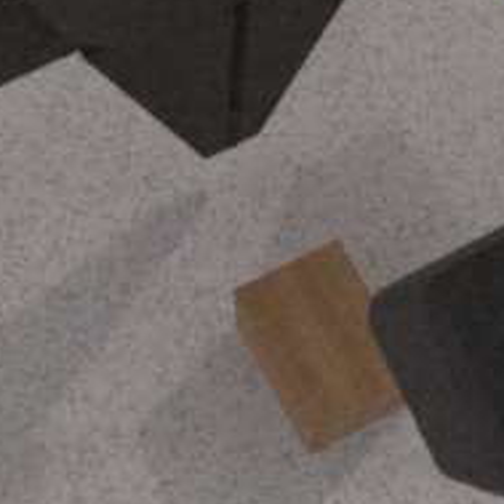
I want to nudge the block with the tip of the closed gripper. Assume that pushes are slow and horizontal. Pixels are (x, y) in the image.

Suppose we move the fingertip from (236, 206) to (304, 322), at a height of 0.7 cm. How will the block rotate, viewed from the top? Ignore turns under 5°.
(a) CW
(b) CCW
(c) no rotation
c
